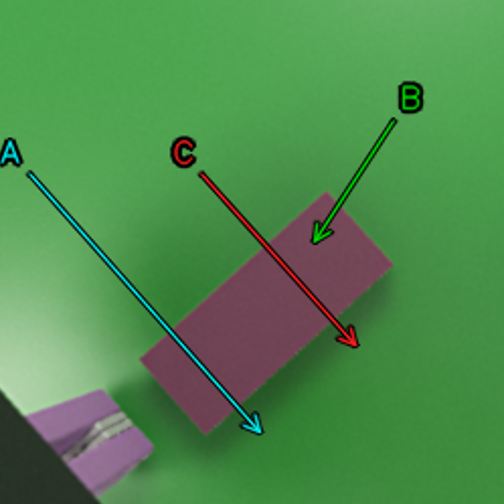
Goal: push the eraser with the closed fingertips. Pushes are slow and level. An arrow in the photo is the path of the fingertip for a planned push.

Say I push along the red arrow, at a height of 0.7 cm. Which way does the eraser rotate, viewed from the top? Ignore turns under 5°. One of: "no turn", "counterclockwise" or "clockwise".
clockwise
